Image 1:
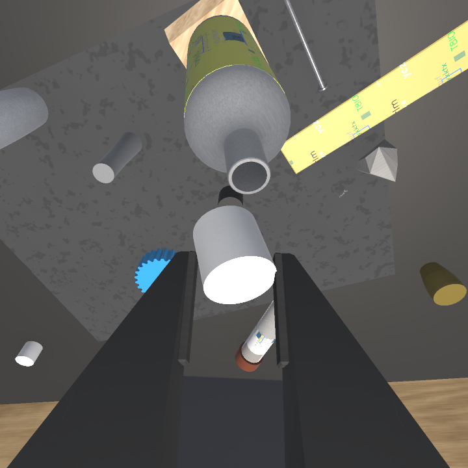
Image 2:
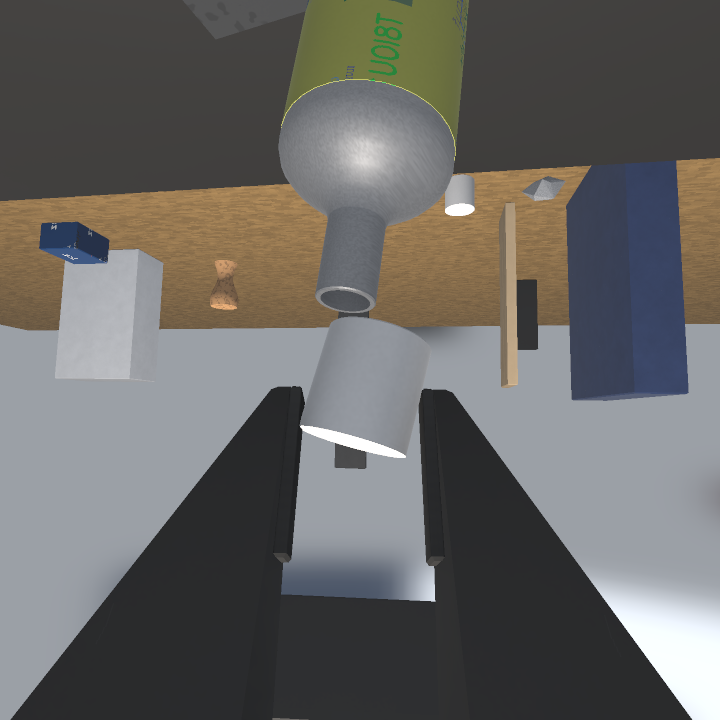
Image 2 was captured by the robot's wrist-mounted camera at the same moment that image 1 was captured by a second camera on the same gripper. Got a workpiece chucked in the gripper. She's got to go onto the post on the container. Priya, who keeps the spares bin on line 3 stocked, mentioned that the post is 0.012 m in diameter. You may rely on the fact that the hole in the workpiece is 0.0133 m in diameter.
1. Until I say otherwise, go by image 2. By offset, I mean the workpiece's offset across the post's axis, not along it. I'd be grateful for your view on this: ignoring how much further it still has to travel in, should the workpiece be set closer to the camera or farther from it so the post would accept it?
farther

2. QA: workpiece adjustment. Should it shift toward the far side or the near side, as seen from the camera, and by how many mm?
Far side, 10.3 mm

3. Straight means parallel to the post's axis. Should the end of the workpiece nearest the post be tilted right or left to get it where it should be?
left

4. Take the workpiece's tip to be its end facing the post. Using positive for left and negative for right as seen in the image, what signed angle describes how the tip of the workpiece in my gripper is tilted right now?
-8°

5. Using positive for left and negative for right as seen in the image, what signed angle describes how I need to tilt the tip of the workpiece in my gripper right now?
8°

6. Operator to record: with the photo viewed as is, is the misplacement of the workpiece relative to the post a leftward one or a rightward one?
Rightward

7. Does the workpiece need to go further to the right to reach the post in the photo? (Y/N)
N

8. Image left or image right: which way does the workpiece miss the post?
Image right
